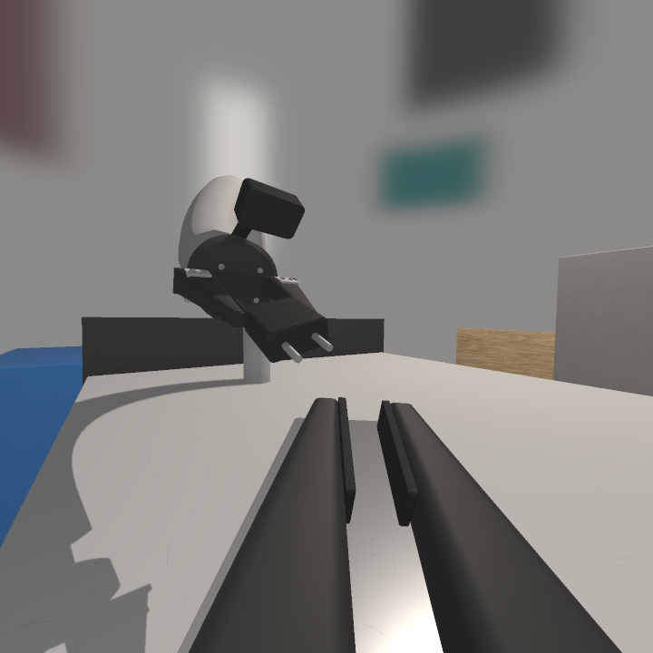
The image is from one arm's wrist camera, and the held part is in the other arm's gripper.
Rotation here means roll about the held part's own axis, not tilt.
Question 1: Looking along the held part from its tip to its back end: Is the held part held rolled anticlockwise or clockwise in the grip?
Anticlockwise

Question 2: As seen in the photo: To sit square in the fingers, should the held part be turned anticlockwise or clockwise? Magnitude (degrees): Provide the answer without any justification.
Clockwise, 16°
